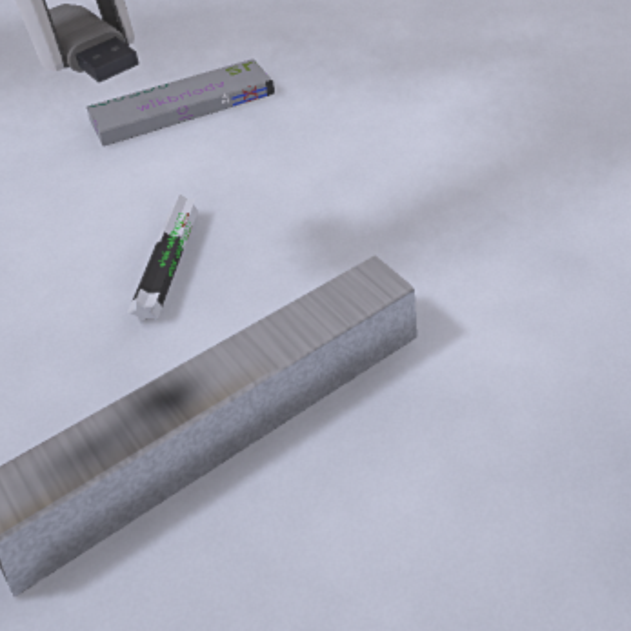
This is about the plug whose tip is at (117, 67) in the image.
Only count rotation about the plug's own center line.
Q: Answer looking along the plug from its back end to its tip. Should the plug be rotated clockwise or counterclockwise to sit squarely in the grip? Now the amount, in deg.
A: Counterclockwise, 4°
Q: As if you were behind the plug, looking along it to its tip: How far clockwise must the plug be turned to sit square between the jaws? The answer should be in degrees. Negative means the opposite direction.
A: -4
